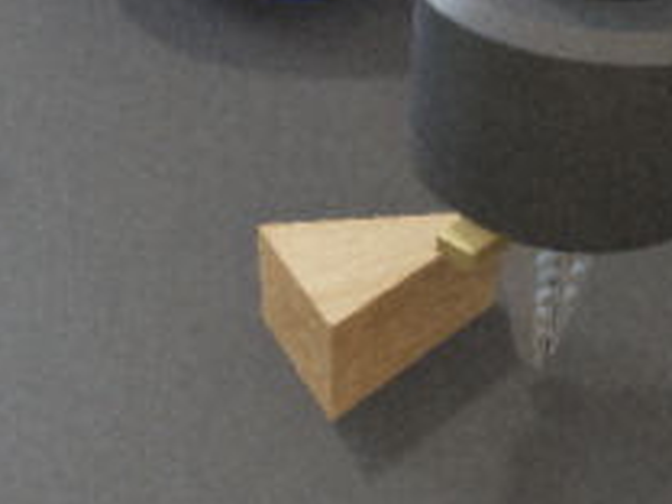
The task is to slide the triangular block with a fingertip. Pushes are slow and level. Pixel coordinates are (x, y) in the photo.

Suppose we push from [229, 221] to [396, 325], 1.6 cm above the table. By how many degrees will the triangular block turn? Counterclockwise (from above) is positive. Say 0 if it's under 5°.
39
